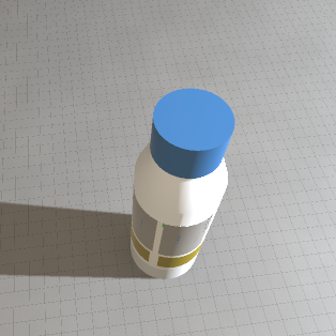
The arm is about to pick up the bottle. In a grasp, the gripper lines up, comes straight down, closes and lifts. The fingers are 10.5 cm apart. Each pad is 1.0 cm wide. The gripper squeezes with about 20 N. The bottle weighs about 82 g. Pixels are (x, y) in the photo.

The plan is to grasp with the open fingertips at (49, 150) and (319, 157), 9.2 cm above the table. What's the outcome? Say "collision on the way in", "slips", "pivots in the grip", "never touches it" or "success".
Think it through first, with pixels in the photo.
Way in: clear.
The fingers overlap it by 2.1 cm from their tips.
Width at the pads: 2.8 cm
Once gripped, the pads press on it about 20° from head-on.
Weight: about 82 g
Center of mass: (173, 205), 0.0 cm horizontally from the middle of where it's gripped
The pads can hold that.
Answer: success
